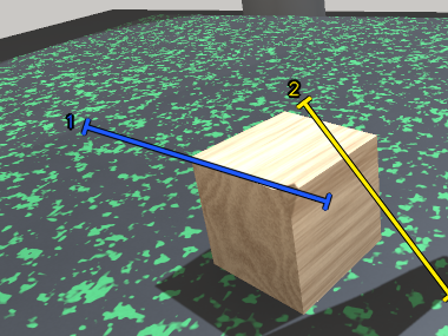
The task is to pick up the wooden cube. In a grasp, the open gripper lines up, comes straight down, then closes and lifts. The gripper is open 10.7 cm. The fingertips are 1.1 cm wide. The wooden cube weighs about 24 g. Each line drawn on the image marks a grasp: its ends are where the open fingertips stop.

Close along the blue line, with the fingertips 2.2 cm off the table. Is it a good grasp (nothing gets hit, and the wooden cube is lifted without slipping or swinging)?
No.
